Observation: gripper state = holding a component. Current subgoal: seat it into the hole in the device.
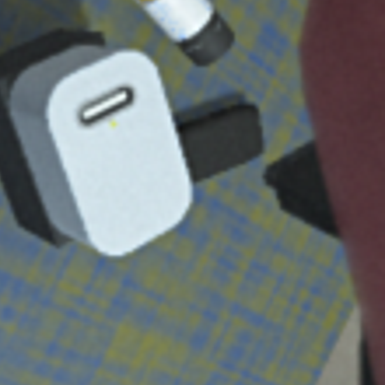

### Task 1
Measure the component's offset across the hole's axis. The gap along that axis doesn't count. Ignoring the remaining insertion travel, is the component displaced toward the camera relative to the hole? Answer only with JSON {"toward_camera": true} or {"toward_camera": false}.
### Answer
{"toward_camera": true}

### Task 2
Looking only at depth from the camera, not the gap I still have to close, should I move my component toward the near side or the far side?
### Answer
Toward the far side.

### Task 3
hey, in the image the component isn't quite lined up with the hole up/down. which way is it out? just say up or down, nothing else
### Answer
down

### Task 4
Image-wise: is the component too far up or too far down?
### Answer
Too far down

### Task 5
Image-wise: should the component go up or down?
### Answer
Up
